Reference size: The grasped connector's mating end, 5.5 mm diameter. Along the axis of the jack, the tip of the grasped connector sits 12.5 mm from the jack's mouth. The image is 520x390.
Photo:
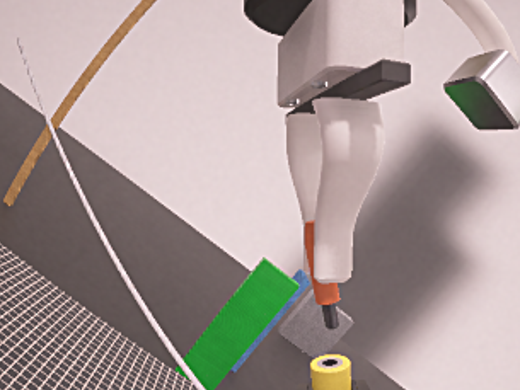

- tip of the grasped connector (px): x=332, y=327
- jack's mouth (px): x=330, y=362
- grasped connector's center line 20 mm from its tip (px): x=323, y=277
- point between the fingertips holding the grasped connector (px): x=326, y=277
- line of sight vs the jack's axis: 64°
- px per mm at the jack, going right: 2.6
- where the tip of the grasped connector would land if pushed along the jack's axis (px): x=334, y=356
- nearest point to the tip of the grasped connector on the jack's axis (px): x=327, y=332
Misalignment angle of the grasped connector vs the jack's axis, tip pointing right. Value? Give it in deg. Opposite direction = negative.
6
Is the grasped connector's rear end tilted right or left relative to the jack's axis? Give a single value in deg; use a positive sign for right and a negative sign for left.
-6
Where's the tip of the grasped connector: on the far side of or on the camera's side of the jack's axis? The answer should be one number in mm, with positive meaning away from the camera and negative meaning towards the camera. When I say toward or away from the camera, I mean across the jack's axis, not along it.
5.0
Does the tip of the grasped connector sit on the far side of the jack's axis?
yes
